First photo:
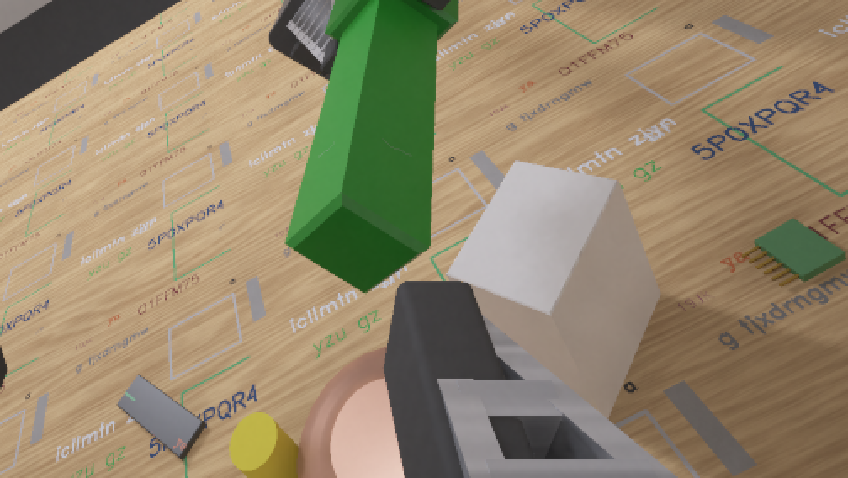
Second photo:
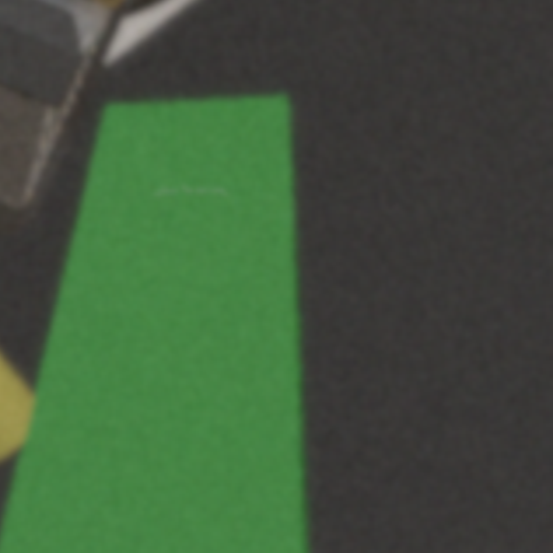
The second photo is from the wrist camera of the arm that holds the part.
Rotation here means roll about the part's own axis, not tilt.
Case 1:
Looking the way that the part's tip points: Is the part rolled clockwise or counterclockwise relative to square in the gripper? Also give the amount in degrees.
3 degrees counterclockwise

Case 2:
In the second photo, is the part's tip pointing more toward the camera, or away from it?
away
